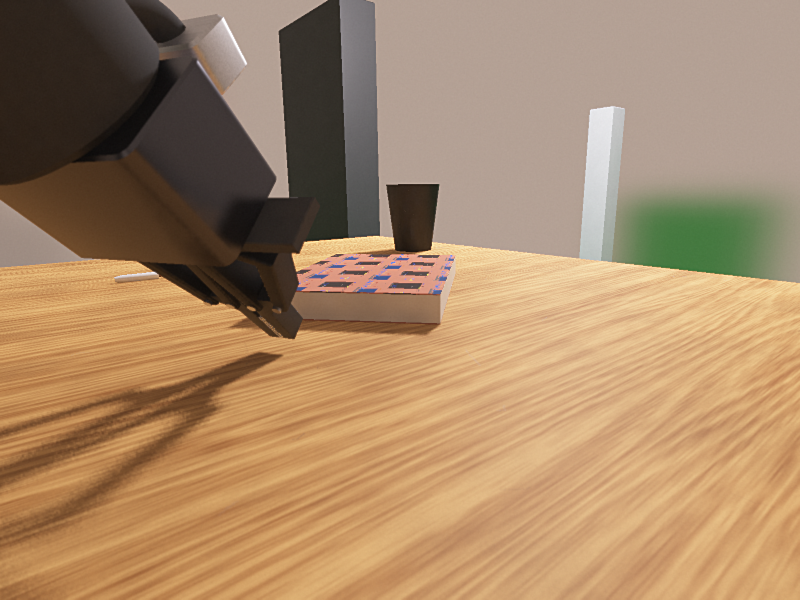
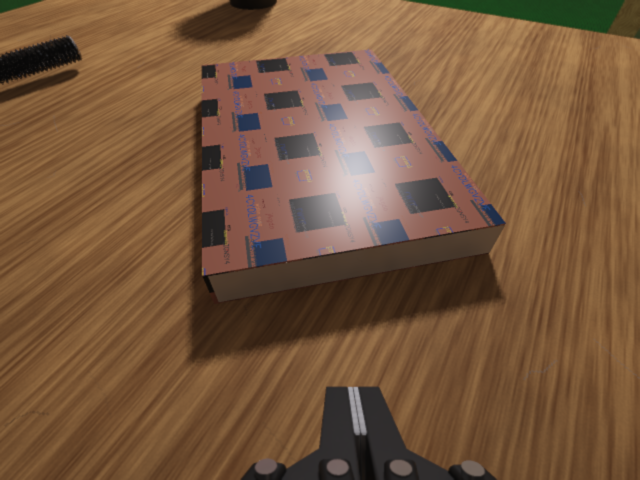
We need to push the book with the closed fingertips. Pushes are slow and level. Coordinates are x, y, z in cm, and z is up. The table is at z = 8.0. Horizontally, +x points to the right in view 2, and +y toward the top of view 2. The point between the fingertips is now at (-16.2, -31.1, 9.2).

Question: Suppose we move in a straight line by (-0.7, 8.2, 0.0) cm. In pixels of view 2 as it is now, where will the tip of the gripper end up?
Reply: (326, 223)

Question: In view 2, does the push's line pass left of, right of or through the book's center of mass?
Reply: Through it

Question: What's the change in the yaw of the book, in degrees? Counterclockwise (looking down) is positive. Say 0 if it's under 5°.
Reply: 0

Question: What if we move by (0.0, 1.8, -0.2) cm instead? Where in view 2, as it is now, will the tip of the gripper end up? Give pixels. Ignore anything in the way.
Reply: (349, 355)

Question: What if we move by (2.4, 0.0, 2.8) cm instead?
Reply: (450, 375)

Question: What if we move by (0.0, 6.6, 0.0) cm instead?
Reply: (343, 249)
